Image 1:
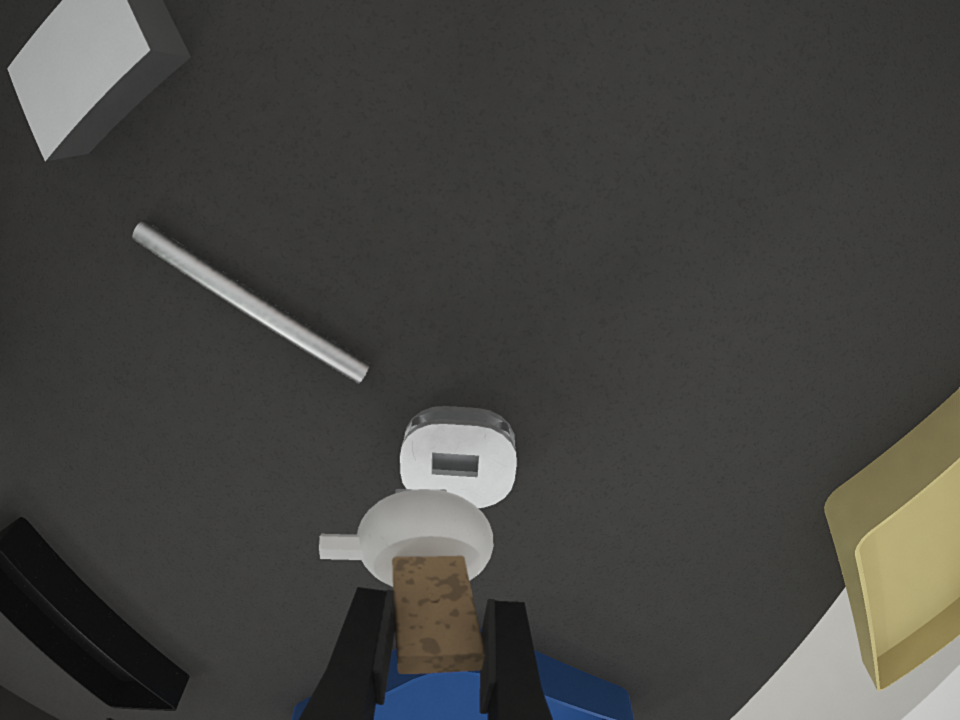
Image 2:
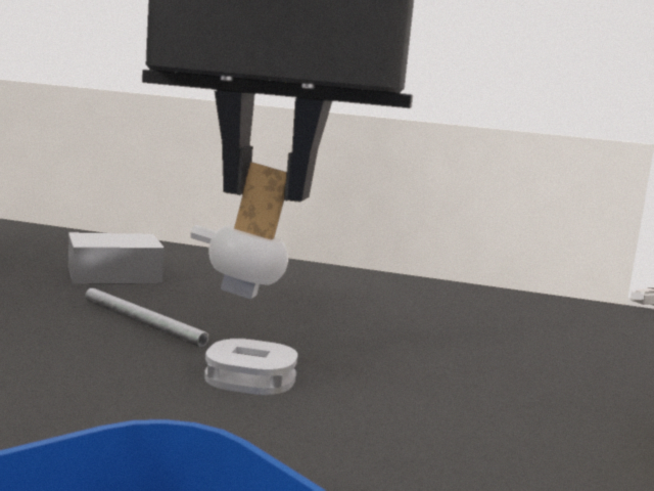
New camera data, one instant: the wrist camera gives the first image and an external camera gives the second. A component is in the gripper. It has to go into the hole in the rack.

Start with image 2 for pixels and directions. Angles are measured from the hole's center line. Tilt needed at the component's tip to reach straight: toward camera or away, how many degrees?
Away, 2°

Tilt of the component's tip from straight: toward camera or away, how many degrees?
Toward, 2°

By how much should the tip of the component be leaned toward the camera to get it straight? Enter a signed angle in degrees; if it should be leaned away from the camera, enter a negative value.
-2°

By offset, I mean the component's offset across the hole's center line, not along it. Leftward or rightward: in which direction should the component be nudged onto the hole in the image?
Rightward

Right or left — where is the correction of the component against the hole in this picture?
Right

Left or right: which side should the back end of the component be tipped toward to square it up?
Left

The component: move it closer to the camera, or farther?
Closer

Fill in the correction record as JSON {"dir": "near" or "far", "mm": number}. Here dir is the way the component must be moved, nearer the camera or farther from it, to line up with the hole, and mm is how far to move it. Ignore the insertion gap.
{"dir": "near", "mm": 7}

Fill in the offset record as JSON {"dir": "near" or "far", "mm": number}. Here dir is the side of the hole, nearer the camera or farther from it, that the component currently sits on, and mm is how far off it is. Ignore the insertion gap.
{"dir": "far", "mm": 7}
